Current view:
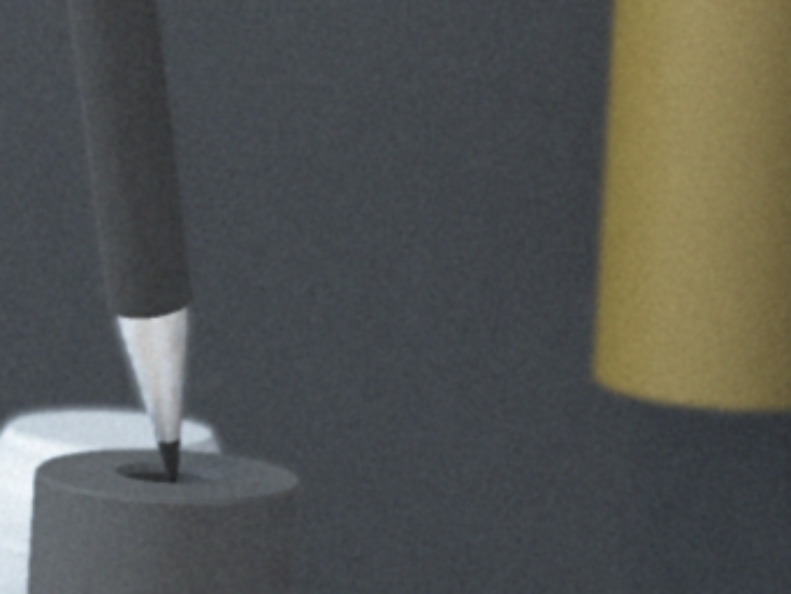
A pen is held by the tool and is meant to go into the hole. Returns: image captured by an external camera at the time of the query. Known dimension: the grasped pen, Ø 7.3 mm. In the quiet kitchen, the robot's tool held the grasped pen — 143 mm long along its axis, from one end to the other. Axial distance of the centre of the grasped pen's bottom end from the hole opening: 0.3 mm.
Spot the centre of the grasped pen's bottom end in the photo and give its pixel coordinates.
(173, 481)

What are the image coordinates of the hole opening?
(168, 472)

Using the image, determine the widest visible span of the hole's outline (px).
91 px

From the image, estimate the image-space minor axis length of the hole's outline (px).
17 px

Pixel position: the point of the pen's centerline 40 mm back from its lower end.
(117, 39)

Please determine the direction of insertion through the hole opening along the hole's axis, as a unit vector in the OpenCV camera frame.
[-0.06, 1.00, 0.00]

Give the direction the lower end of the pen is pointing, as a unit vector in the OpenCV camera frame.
[0.10, 0.95, 0.28]

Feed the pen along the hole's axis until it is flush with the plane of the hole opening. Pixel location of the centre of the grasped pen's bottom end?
(173, 484)

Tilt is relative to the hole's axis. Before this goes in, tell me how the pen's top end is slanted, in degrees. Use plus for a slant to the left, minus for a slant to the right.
+10°

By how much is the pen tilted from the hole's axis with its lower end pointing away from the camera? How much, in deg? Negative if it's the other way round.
16

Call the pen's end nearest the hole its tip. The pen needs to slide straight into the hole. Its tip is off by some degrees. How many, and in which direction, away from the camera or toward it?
16 degrees, away from the camera.

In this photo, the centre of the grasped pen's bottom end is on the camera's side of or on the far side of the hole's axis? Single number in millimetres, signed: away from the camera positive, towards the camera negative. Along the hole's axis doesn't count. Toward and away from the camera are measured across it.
-5.0

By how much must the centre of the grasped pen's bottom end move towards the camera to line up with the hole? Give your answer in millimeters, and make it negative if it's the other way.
-5.0
